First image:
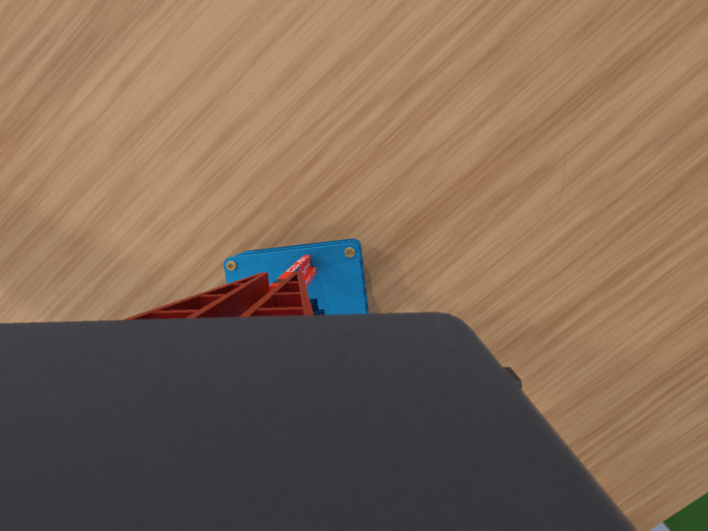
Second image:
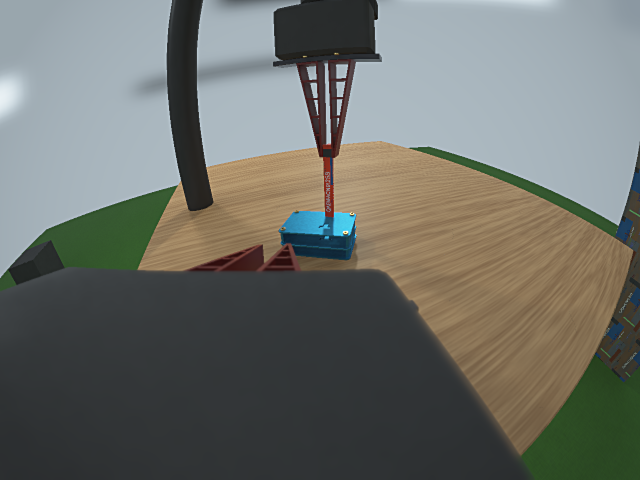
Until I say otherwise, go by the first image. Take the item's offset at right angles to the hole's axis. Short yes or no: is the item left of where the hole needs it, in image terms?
Yes
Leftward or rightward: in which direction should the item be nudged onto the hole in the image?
Rightward
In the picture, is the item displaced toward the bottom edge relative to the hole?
No
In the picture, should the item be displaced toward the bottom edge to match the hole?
Yes
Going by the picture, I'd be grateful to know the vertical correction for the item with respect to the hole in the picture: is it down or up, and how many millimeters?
Down, 28.5 mm
